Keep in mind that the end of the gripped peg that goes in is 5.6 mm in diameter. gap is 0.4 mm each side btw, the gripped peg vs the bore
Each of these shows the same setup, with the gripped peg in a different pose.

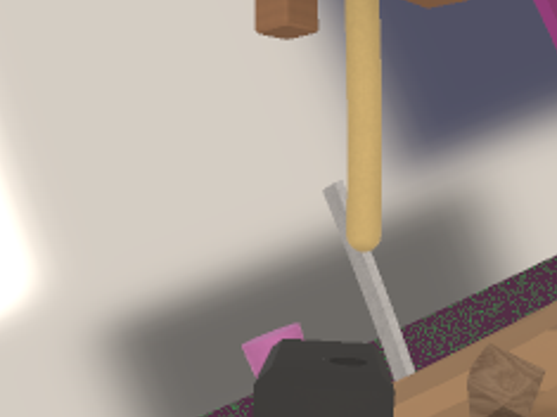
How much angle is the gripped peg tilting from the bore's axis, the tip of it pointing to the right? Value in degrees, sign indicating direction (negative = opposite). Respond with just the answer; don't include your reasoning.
1.2
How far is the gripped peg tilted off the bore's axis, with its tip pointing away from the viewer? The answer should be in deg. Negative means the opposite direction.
0.0
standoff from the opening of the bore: 18.0 mm

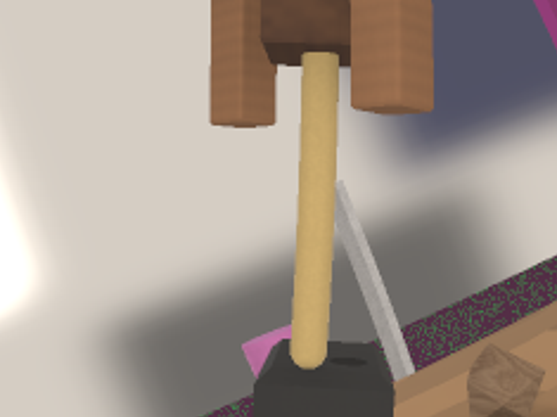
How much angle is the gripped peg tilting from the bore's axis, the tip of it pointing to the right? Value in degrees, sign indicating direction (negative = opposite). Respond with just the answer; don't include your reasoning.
-0.5
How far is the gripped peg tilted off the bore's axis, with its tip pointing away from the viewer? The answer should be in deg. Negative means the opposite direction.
-0.6
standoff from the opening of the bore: 0.2 mm

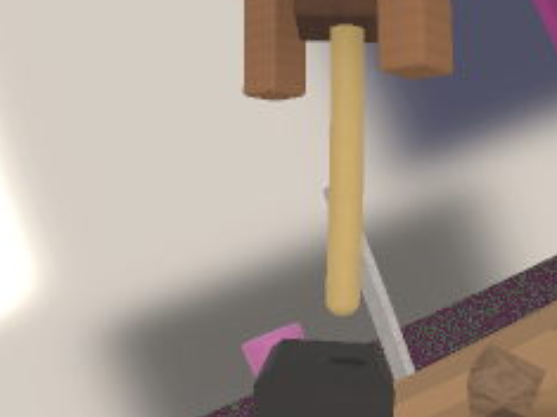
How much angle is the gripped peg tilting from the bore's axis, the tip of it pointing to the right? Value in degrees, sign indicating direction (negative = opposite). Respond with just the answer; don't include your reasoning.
0.5
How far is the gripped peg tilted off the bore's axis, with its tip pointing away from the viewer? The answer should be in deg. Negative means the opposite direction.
-1.6
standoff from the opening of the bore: 7.2 mm

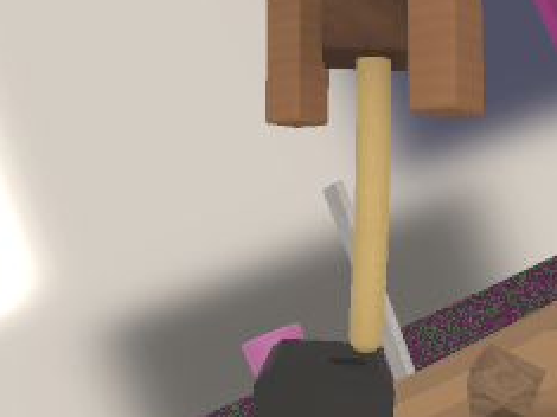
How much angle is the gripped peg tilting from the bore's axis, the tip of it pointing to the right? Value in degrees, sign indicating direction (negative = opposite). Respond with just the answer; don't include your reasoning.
0.3
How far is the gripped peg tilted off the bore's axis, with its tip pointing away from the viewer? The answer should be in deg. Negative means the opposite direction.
-0.2
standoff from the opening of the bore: 1.5 mm
